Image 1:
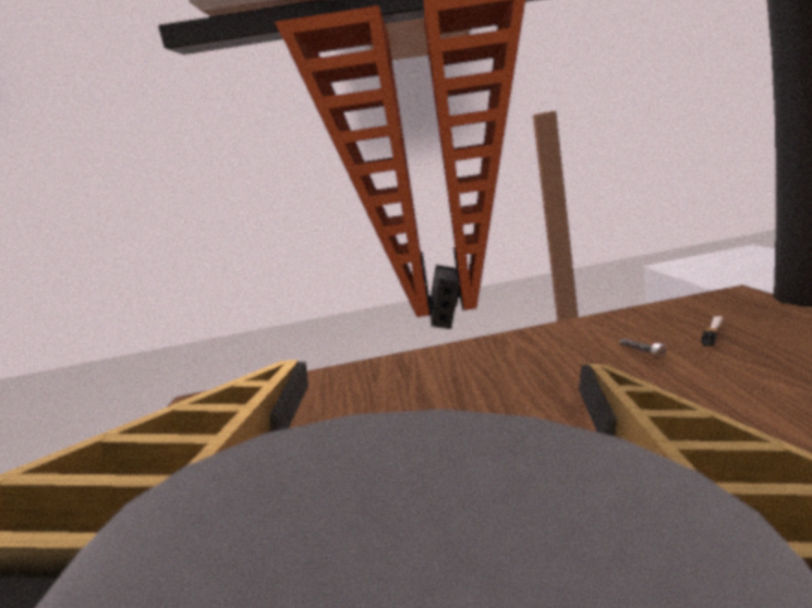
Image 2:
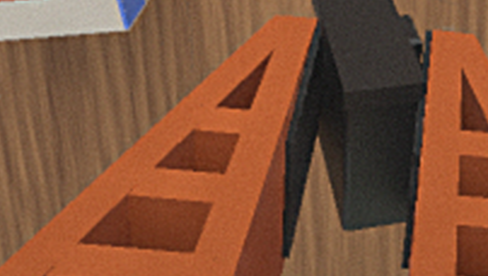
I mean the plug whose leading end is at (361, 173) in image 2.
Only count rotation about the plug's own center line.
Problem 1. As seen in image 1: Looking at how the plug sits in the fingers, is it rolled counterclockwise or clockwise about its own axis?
clockwise
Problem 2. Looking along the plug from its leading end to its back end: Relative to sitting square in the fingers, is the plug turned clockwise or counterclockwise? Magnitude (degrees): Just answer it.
clockwise, 18 degrees
